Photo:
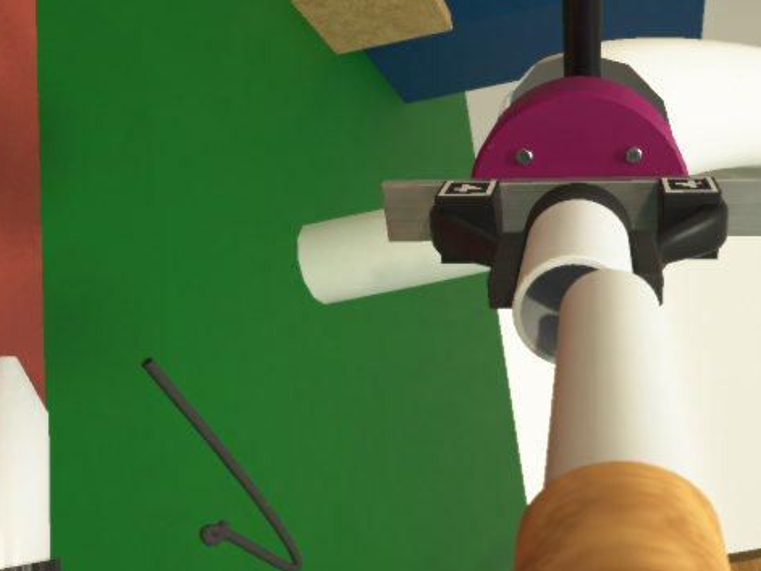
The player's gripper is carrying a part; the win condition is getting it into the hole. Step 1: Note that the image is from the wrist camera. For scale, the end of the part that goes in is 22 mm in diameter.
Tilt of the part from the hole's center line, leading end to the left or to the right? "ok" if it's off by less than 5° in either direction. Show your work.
Leading end at (610, 314)
50 mm back along its center line: (615, 455)
If it were straight, that would be at (616, 453)
The difference has a component of 0.9 px to the left
At about 6.32 px/mm, that's 0.9 / 6.32 = 0.1 mm
Its rear end leans asin(0.1 / 50) = 0° that way
=> ok

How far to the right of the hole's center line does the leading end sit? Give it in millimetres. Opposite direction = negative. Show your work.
Leading end at (610, 314), hole at (574, 314)
Gap along the axis ≈ 1.6 mm
Pushed straight in, it lands at (609, 311)
Its miss has a component of 35.2 px to the right
Scale that way ≈ 4.5 px/mm
Offset = 35.2 / 4.5 = 7.8 mm
=> 7.8

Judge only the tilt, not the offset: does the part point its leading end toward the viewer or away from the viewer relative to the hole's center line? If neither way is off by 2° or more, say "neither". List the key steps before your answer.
If it were straight, the part would be seen about 26° from end-on
It's seen about 26° from end-on
Its rear end leans 26 - 26 = 0°
=> neither
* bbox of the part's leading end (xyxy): [560, 269, 659, 358]
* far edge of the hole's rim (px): (575, 361)
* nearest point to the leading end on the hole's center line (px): (574, 317)
